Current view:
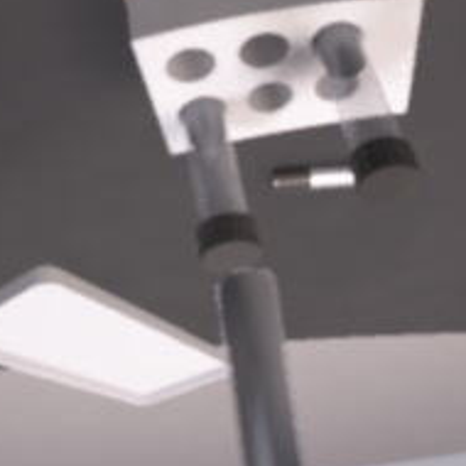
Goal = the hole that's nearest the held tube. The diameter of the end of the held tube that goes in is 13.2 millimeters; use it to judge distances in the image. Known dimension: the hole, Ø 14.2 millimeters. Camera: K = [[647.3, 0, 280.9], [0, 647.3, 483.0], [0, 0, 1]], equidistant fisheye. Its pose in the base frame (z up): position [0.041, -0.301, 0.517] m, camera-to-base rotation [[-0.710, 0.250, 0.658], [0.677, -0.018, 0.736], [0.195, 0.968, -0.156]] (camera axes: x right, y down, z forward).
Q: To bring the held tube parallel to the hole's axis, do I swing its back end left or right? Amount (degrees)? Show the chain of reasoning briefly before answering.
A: Leading end at (244, 278)
30 mm back along its center line: (264, 408)
If it were straight, that would be at (270, 404)
The difference has a component of 6.8 px left
At about 4.79 px/mm, that's 6.8 / 4.79 = 1.4 mm
Its back end leans asin(1.4 / 30) = 3° that way, so its leading end points right
Answer: right, 3°

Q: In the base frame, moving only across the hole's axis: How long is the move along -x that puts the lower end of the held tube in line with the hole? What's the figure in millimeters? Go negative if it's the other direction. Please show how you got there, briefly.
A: Move right ≈ -2.8 mm, along [-0.74, 0.67, 0.00]
Move to the far side ≈ 1.8 mm, along [0.67, 0.74, 0.00]
x: -2.8 × -0.74 + 1.8 × 0.67 = 3.3 mm
Answer: -3.3

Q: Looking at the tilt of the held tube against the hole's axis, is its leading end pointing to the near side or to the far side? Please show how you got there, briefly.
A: Leading end at (244, 278)
30 mm back along its center line: (264, 408)
If it were straight, that would be at (270, 404)
The difference has a component of 2.6 px to the far side
At about 1.31 px/mm, that's 2.6 / 1.31 = 2.0 mm
Its back end leans asin(2.0 / 30) = 4° that way, so its leading end points to the near side
Answer: near side

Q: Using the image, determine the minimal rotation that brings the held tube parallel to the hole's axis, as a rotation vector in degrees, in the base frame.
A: [1, -5, 0]

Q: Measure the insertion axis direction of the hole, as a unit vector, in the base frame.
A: [0.00, 0.00, -1.00]

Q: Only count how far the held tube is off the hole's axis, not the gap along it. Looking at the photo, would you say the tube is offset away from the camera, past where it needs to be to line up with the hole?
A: No

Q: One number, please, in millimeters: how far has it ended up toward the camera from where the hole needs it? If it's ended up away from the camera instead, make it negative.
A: +1.8 mm

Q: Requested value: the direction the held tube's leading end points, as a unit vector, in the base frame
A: [-0.08, -0.02, -1.00]
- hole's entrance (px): (190, 67)
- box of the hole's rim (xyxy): [165, 49, 216, 85]
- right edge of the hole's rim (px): (216, 62)
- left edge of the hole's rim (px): (165, 73)
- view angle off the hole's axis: 43°
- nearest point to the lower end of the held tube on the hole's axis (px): (233, 284)
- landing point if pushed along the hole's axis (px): (200, 61)
